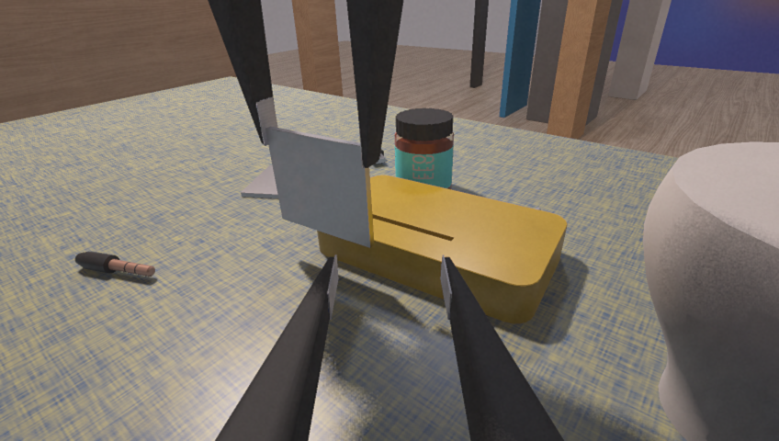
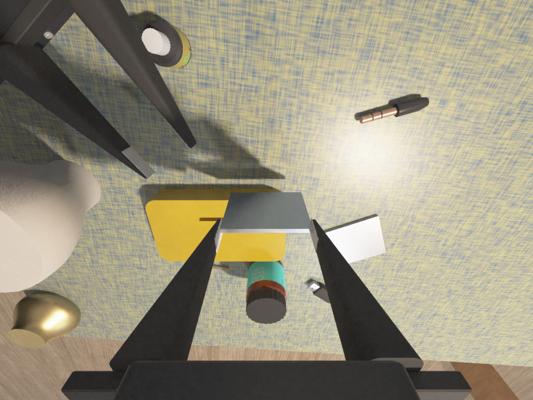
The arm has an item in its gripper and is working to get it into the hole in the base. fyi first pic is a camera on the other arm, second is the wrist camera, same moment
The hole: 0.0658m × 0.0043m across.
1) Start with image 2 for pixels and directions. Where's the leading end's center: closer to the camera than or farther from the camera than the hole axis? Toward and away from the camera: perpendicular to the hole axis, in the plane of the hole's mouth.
closer
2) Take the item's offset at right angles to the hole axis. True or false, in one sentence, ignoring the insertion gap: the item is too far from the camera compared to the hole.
False, it is not too far from the camera.
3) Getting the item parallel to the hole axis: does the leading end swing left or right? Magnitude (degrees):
right, 0.4°
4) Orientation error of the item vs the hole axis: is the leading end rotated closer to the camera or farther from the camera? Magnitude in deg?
0.0°
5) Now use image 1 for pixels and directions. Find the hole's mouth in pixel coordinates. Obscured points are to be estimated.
(401, 224)
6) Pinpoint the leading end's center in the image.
(325, 231)
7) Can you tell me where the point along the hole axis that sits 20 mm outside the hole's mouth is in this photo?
(400, 194)
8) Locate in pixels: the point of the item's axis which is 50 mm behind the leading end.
(314, 148)
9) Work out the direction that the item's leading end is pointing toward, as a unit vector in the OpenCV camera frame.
[0.04, 0.87, 0.50]
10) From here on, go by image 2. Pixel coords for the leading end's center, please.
(266, 194)
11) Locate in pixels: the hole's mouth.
(231, 219)
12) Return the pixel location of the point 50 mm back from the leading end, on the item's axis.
(266, 225)
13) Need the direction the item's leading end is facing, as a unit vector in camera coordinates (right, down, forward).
[-0.01, -0.48, 0.88]
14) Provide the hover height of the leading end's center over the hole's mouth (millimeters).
0.4 mm
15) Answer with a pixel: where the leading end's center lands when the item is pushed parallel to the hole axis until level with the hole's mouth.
(266, 193)
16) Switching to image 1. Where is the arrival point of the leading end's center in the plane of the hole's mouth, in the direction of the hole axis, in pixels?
(325, 231)
